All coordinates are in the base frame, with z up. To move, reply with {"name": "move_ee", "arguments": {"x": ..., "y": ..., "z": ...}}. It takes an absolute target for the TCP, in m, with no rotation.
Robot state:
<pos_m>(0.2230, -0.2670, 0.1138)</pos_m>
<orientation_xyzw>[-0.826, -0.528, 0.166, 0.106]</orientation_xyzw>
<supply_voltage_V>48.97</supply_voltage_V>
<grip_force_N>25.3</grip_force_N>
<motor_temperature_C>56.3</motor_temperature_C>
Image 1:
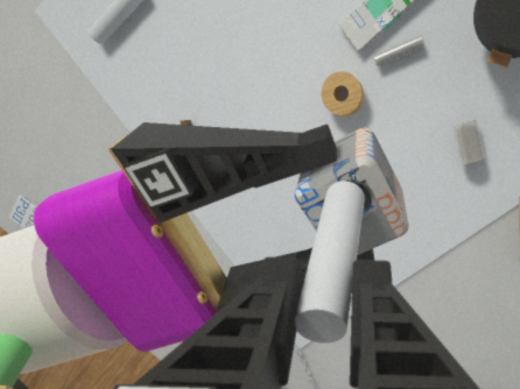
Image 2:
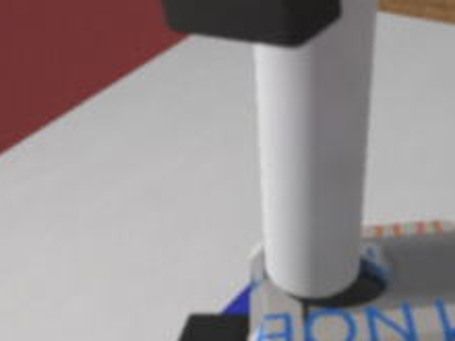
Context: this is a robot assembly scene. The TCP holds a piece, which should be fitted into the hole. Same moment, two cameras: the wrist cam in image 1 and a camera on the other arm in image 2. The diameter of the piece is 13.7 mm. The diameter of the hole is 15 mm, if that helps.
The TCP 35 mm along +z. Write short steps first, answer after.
Now at (0.2230, -0.2670, 0.1138)
Move by (0.0000, 0.0000, 0.0350)
x: 0.2230 + 0.0000 = 0.2230
y: -0.2670 + 0.0000 = -0.2670
z: 0.1138 + 0.0350 = 0.1488
Answer: {"name": "move_ee", "arguments": {"x": 0.2230, "y": -0.2670, "z": 0.1488}}
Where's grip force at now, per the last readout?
25.3 N
